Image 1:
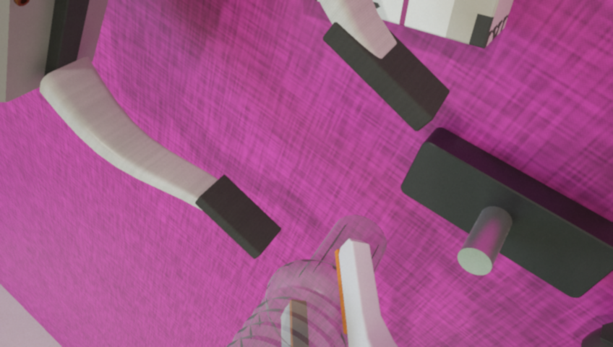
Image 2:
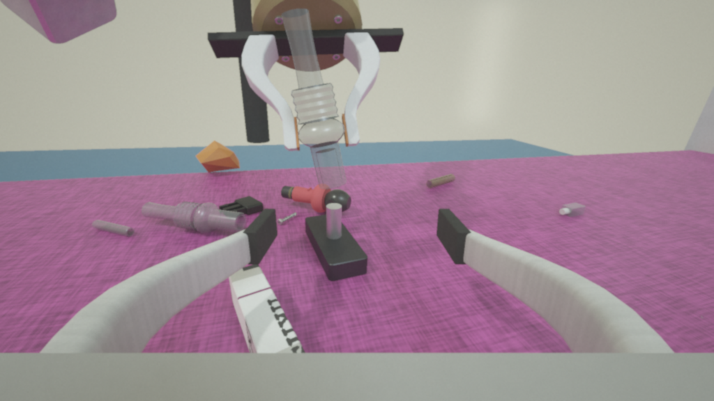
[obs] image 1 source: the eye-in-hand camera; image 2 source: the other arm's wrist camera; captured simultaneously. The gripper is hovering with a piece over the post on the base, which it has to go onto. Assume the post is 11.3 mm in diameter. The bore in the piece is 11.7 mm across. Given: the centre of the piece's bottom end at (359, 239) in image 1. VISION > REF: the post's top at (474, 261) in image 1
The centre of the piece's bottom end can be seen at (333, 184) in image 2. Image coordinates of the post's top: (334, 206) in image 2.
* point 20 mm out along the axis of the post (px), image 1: (453, 303)
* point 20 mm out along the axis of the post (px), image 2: (334, 180)
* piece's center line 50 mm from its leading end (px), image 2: (313, 97)
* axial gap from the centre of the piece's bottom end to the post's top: 29.2 mm
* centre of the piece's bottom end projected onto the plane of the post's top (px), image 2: (332, 227)
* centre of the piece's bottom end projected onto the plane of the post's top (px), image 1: (401, 187)

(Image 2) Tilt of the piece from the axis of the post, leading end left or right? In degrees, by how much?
right, 12.2°

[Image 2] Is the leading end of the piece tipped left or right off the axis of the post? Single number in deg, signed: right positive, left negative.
12.2

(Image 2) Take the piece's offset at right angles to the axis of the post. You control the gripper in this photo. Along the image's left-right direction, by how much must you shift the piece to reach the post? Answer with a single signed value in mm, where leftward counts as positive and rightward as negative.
-0.7 mm

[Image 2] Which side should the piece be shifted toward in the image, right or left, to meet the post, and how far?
Right, 0.7 mm

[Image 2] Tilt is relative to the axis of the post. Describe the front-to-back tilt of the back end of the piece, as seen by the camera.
Leaning away from the camera

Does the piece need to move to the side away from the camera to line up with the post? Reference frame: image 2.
Yes

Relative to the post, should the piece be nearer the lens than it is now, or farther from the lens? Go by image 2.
Farther

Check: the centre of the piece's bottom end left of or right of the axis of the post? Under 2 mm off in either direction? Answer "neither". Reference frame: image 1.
left

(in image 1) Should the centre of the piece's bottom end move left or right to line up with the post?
right
